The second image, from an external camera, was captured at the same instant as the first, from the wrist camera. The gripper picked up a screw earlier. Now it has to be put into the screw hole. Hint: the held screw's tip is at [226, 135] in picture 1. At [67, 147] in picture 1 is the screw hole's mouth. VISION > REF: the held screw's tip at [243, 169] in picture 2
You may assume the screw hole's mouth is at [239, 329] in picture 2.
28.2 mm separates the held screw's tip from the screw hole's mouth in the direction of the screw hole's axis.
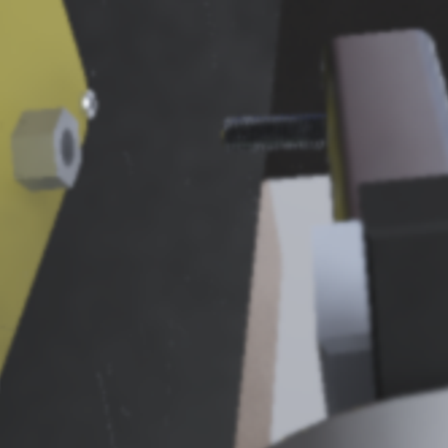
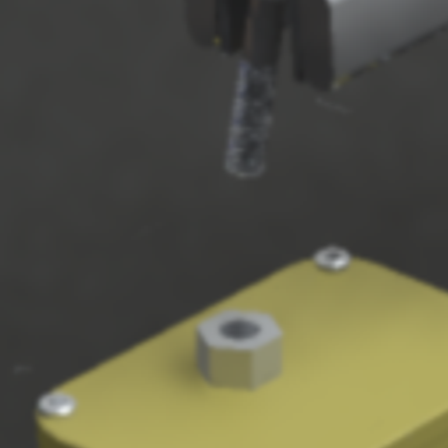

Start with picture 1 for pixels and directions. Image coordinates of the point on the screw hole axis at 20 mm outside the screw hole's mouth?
[181, 137]

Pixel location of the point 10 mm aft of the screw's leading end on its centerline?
[282, 132]

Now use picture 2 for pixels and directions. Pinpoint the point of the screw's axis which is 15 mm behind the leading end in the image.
[256, 81]

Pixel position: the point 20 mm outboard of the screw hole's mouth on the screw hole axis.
[238, 217]

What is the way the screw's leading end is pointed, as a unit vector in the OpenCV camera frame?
[-0.15, 0.96, 0.24]

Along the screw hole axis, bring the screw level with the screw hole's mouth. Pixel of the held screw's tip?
[244, 328]

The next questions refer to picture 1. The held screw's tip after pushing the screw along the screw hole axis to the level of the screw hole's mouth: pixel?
[66, 149]

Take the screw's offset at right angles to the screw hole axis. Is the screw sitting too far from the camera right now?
No

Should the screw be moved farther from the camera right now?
Yes

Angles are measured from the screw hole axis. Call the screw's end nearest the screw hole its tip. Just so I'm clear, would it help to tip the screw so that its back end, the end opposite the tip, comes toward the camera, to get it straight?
No

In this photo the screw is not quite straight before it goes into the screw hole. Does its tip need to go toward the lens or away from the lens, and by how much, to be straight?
Toward the lens, 8.6°
